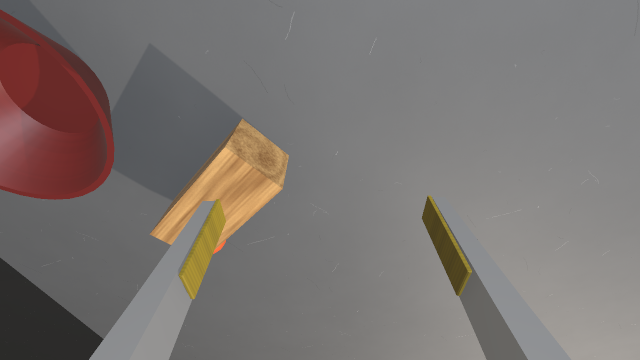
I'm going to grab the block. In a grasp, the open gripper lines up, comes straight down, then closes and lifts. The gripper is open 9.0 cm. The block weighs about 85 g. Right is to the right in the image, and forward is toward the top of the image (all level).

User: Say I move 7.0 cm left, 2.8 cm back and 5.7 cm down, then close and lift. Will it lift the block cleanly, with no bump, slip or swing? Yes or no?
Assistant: Yes

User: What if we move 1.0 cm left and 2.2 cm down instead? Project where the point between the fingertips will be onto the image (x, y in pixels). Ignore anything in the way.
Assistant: (302, 180)

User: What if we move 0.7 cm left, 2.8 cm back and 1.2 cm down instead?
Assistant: (309, 232)
